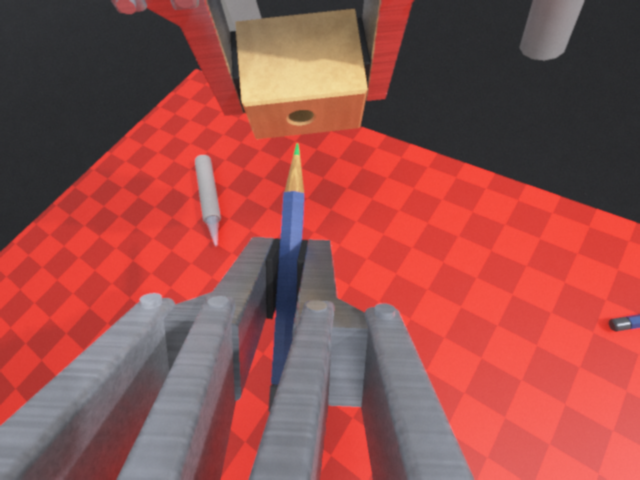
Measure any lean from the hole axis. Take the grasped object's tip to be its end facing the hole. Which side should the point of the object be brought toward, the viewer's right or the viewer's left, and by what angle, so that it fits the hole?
The viewer's left, 9°

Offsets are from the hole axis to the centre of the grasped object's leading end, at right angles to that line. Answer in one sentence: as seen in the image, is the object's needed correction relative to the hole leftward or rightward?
Its needed correction is rightward.

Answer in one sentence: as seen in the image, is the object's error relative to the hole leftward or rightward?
Its error is leftward.

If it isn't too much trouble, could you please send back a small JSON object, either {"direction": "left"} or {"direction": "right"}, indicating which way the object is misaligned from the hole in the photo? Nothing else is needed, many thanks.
{"direction": "left"}
